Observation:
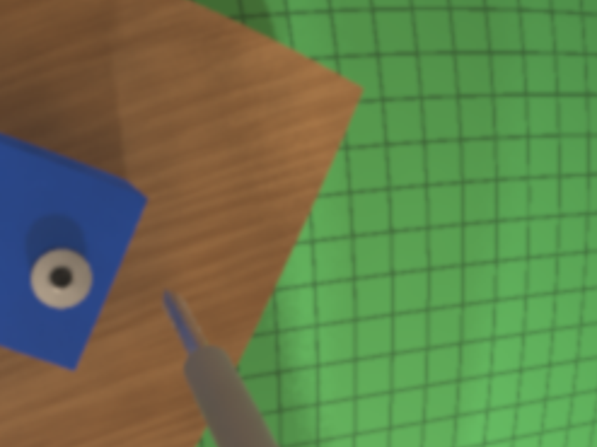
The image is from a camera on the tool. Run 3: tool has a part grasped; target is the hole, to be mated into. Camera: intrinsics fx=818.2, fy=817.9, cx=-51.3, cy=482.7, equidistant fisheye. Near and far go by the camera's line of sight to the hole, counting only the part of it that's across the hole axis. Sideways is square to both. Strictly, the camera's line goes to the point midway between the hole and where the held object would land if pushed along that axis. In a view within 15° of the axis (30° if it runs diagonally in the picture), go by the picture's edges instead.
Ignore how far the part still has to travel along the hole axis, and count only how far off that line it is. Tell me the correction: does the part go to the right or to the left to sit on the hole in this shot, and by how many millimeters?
To the left, 23 millimeters

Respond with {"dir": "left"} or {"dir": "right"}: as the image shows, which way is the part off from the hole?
{"dir": "right"}

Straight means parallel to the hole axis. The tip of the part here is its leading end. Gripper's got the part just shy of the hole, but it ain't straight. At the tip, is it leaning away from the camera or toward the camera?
Toward

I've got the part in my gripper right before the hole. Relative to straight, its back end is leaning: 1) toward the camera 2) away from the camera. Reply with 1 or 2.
2

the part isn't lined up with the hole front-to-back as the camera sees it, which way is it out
back, away from the camera
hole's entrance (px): (61, 279)
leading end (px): (165, 289)
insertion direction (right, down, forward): [0.03, -0.50, 0.87]
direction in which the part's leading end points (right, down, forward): [0.00, -0.61, 0.79]
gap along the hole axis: 1 mm
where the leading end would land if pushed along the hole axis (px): (164, 288)
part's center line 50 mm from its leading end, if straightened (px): (215, 357)
